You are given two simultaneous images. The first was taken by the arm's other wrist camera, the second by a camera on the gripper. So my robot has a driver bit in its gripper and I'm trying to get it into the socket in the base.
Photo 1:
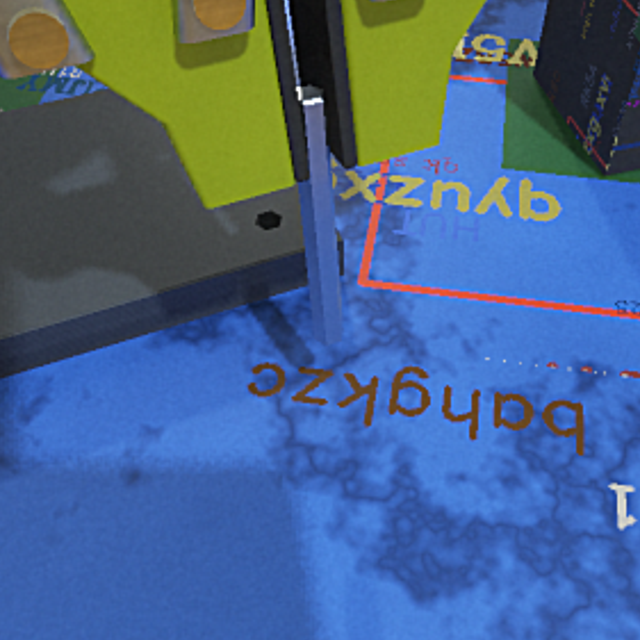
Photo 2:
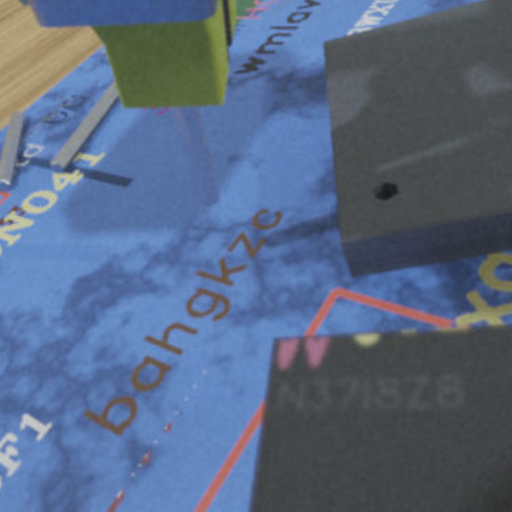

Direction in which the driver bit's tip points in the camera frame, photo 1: [0.02, 0.74, 0.68]
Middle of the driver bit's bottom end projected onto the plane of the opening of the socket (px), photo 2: (219, 221)
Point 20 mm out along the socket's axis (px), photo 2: (360, 89)
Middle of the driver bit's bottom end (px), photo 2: (209, 199)
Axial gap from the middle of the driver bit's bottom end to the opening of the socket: 5.1 mm
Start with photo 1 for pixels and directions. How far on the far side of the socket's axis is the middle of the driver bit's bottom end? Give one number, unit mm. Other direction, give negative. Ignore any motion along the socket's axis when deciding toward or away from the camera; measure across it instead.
-27.8
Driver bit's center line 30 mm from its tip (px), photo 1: (311, 139)
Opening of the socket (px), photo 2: (385, 191)
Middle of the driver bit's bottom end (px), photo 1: (329, 336)
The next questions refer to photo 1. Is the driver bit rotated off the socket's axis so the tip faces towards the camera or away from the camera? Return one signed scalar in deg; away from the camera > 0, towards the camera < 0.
-8
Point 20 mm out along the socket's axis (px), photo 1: (257, 118)
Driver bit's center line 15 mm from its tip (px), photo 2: (190, 128)
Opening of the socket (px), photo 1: (268, 220)
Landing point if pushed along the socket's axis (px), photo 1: (329, 358)
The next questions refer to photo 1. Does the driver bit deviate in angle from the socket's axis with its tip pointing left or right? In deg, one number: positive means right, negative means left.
2
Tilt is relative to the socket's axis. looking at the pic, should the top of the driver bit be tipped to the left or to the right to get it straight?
right
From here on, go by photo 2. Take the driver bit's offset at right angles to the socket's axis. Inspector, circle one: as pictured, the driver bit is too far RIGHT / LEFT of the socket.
Left
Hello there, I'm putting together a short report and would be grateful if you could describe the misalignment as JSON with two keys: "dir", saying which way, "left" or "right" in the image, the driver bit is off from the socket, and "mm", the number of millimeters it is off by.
{"dir": "left", "mm": 28.0}
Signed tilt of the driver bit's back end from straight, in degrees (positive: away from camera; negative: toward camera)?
-2°
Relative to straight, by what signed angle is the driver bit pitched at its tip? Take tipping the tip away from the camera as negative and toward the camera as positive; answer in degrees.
-2°
